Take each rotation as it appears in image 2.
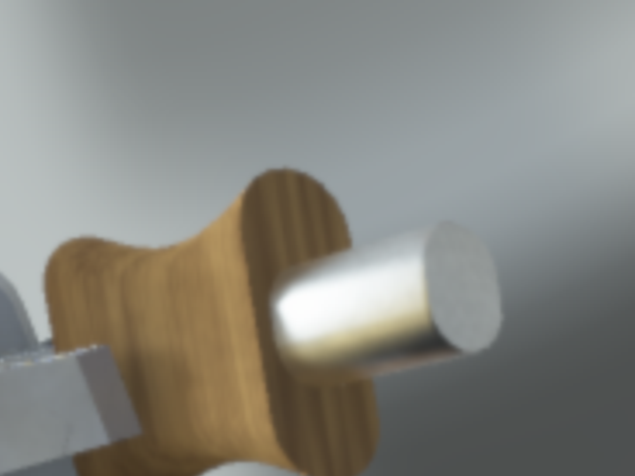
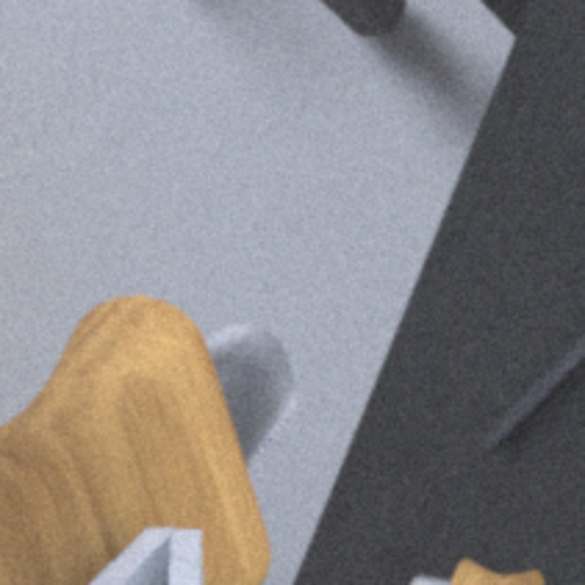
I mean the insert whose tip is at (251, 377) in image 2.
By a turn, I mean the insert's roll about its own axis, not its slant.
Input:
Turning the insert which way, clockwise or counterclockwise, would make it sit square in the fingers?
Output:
Clockwise
